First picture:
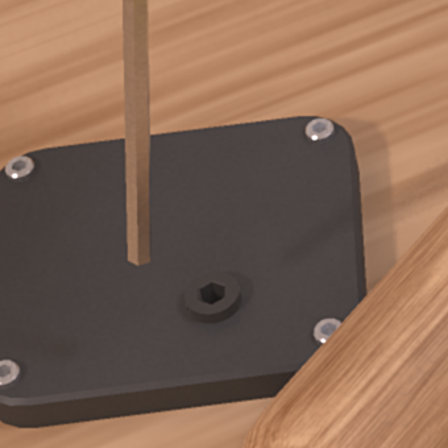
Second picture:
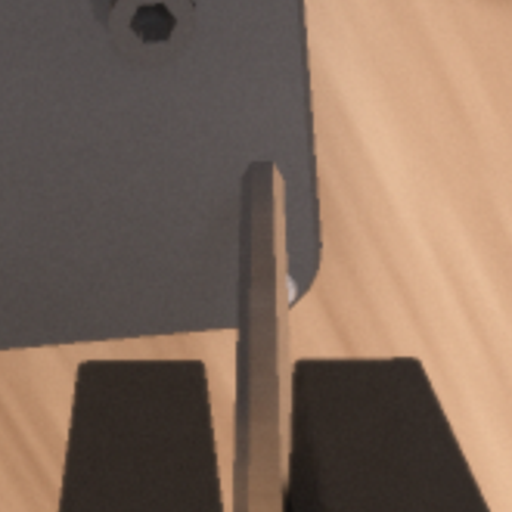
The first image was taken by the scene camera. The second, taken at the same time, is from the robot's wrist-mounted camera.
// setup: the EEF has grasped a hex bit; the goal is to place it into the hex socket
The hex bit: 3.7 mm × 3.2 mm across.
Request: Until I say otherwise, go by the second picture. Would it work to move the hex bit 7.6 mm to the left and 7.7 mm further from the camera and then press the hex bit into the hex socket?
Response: Not yet. That move goes the wrong way. Tilt the hex bit's tail end 4° to the right and 11° further from the camera, pivoting on its leading end. Turn it 6° anticlockwise, as seen from its tail end. Shift the hex bit 7.6 mm to the left and 7.7 mm nearer to the camera. Then guide it straight in.

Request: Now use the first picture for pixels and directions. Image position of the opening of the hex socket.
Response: (211, 292)

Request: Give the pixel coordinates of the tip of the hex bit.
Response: (139, 258)

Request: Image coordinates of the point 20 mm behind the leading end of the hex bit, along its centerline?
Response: (138, 157)

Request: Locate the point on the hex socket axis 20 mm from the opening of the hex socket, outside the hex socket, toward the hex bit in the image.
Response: (187, 208)

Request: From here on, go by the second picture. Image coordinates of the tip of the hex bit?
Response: (261, 177)

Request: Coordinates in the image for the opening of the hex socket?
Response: (153, 23)

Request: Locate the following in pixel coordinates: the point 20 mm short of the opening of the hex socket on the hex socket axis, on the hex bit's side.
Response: (164, 118)

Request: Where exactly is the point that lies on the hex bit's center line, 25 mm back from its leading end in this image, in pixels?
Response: (262, 285)

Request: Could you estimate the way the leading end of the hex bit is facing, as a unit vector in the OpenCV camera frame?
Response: [0.12, -0.20, 0.97]

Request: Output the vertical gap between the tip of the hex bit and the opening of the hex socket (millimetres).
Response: 19.4 mm

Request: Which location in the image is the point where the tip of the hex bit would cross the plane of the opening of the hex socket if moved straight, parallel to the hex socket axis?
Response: (241, 81)

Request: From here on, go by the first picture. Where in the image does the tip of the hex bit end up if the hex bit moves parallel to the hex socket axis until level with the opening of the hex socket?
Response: (165, 338)

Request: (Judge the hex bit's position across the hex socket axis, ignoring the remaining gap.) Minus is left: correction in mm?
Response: 8.8 mm

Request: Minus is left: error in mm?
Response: -8.8 mm

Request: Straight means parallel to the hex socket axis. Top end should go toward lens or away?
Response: toward

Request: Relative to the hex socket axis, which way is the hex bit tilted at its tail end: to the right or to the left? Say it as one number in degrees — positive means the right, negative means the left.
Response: 12
